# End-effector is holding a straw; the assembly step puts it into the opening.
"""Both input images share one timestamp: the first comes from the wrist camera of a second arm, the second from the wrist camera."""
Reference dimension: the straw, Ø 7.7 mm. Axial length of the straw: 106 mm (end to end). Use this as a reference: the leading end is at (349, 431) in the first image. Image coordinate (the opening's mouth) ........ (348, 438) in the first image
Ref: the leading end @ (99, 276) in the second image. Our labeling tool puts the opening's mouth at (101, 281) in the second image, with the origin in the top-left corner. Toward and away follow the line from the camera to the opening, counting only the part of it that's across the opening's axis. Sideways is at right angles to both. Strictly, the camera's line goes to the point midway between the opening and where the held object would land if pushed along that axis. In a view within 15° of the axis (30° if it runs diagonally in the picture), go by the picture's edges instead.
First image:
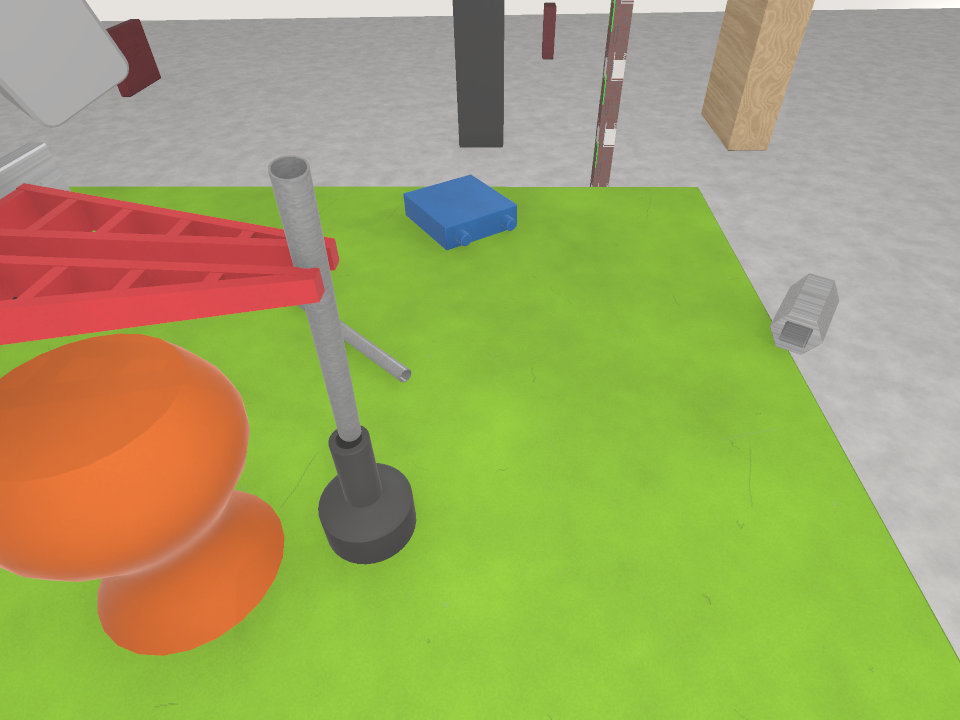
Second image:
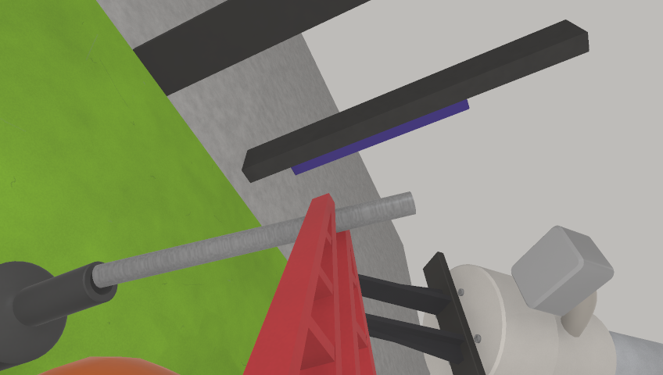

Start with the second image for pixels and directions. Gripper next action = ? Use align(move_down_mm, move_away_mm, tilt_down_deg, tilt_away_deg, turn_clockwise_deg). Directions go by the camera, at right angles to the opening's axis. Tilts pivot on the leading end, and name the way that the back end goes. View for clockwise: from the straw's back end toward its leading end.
align(1.9, 1.3, -7, -13, 0)
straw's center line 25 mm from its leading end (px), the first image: (341, 393)
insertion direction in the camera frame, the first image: [0.02, 0.75, 0.67]
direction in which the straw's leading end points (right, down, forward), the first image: [-0.08, 0.58, 0.81]
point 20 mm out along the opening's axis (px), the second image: (150, 264)
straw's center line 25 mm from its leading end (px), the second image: (172, 259)
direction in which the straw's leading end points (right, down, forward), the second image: [-0.97, 0.23, 0.02]
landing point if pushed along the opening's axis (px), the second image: (97, 277)
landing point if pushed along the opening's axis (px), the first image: (350, 433)
